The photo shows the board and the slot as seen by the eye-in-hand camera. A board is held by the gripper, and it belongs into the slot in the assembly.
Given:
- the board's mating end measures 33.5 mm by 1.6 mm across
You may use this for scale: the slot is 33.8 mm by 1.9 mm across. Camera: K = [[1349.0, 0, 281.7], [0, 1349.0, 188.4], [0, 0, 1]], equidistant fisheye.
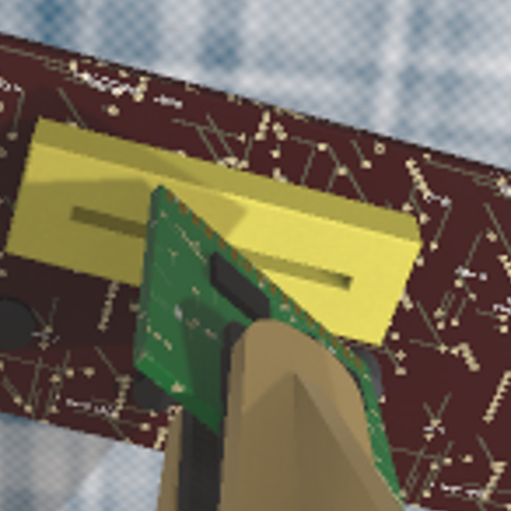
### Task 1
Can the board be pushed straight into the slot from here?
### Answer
Not yet. Tilt the board's back end 9° farther from the camera, pivoting on its leading end. Roll it 28° counterclockwise, as seen from its back end. Move the board 5.9 mm left and 2.1 mm closer to the camera. Then slide it straight in.

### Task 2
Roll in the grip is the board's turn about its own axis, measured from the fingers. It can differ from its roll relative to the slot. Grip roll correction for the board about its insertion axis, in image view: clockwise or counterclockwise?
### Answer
counterclockwise

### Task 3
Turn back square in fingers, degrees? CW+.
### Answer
-9°

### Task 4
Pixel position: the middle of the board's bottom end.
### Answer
(262, 280)

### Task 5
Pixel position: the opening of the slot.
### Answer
(211, 250)

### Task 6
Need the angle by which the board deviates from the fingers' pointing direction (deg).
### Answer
9

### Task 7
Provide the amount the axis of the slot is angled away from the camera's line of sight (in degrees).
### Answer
30

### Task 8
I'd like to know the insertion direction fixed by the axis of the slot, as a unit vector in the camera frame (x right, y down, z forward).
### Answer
[-0.02, -0.47, 0.89]

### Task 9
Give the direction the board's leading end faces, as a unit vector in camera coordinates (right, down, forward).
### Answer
[-0.06, -0.32, 0.95]

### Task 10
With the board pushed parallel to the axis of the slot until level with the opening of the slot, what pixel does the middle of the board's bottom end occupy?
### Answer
(262, 266)
